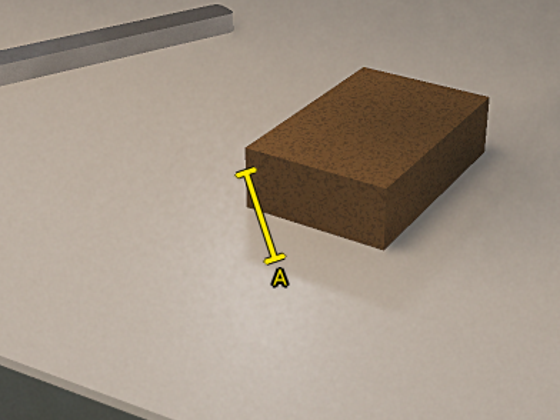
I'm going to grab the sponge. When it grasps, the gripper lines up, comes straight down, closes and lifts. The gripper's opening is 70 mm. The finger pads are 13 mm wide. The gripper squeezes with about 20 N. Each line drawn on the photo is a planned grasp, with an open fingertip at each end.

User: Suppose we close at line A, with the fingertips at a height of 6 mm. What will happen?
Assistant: It slips out as the fingers close.
